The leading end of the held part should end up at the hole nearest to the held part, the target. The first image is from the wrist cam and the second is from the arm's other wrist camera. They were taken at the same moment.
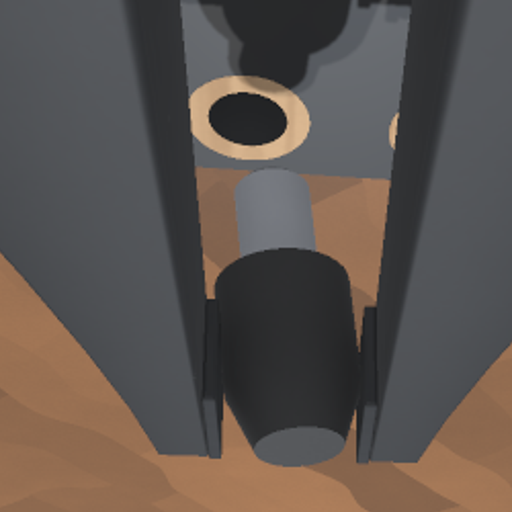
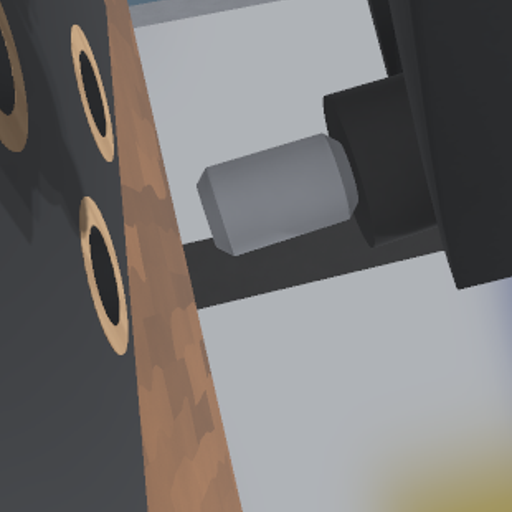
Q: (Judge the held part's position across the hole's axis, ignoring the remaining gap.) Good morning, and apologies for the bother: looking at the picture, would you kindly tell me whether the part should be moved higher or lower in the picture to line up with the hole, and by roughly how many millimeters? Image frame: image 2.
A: Lower, by 3 mm
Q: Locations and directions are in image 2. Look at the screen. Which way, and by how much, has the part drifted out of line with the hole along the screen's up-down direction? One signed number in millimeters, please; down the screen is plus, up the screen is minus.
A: -3 mm
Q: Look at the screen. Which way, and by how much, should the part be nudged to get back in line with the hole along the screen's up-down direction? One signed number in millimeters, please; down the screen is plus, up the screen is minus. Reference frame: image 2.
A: +3 mm
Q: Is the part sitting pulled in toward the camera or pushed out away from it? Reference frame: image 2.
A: Pushed out away from the camera, 1 mm.
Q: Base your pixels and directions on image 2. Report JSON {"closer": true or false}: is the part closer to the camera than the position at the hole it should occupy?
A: {"closer": false}
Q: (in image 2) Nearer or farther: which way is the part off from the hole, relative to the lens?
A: Farther
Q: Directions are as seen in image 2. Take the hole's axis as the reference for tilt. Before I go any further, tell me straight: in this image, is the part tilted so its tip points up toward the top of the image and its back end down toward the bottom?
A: No
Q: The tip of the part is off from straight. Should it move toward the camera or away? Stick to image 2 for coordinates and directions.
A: away
